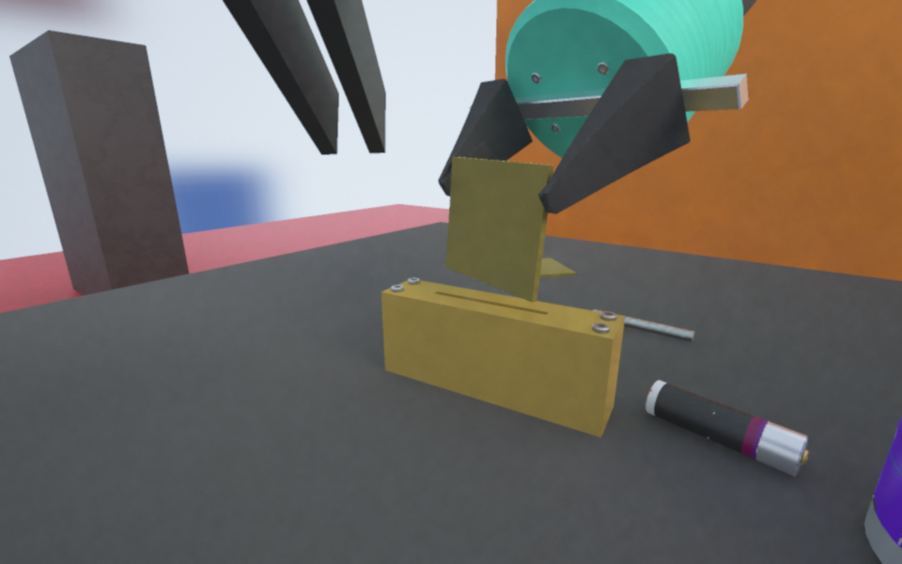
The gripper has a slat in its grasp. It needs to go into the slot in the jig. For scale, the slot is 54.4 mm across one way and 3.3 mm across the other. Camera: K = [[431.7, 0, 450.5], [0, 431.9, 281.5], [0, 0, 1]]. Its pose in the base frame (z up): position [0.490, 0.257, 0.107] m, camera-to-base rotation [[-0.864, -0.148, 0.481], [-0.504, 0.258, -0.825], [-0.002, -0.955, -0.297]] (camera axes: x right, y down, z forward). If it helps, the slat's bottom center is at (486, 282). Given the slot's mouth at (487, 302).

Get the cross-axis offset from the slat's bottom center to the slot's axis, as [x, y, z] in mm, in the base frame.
[2.1, -6.3, 0.0]
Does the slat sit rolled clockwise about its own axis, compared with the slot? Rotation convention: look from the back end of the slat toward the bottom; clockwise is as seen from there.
yes
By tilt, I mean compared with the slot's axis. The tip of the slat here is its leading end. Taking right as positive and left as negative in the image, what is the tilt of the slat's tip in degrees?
-4°
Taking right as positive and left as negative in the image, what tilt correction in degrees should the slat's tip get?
4°
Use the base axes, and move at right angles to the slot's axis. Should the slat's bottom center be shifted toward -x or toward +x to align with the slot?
+x
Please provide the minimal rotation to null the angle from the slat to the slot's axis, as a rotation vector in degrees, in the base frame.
[-2, 3, 0]
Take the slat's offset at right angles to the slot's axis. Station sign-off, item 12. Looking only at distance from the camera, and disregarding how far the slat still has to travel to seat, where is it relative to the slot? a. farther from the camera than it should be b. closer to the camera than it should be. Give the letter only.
b
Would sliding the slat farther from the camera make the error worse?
No
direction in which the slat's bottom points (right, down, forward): [-0.06, 0.95, 0.29]
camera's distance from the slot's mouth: 19.1 cm
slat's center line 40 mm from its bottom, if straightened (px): (488, 185)
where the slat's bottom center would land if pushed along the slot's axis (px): (485, 307)
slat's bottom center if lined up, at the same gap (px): (488, 278)
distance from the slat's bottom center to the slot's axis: 0.66 cm
